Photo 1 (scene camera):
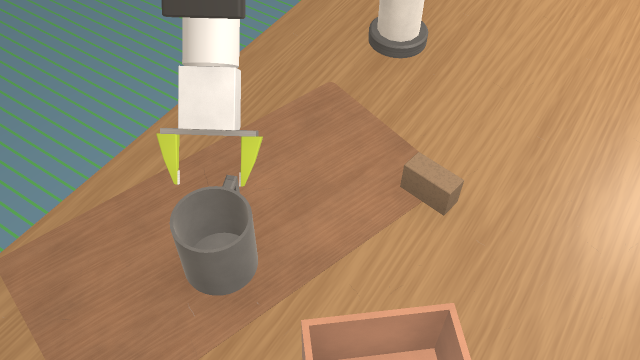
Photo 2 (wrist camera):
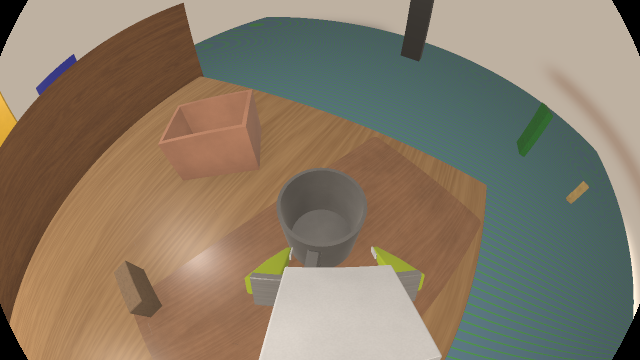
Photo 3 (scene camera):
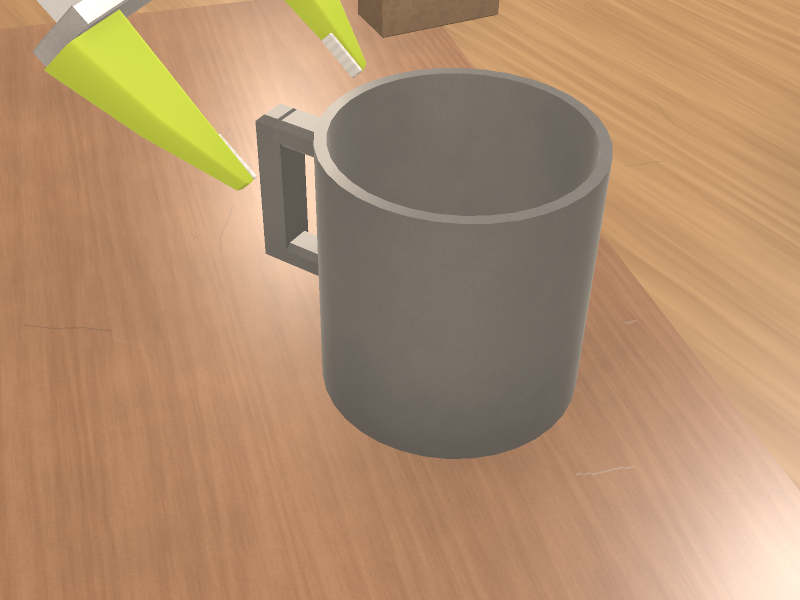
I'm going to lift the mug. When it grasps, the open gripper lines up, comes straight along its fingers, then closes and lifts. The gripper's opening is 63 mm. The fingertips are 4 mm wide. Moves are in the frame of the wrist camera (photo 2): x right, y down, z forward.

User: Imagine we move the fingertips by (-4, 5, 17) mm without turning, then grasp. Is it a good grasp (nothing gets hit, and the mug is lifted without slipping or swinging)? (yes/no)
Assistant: yes
